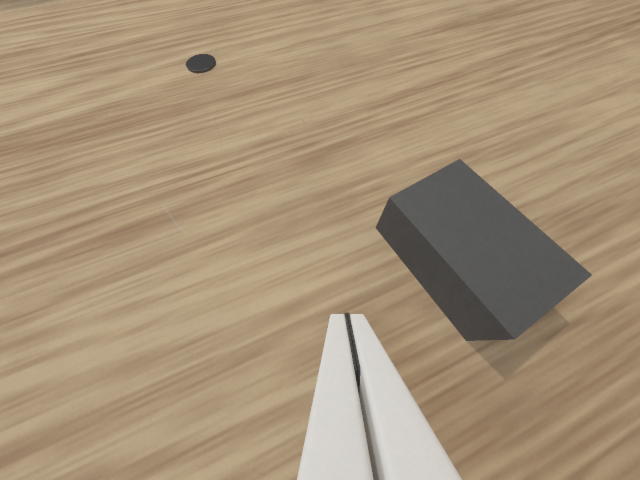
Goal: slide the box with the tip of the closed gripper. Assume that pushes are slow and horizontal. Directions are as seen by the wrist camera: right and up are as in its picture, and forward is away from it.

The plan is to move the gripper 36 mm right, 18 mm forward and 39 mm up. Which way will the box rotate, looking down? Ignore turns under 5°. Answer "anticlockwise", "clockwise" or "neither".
clockwise
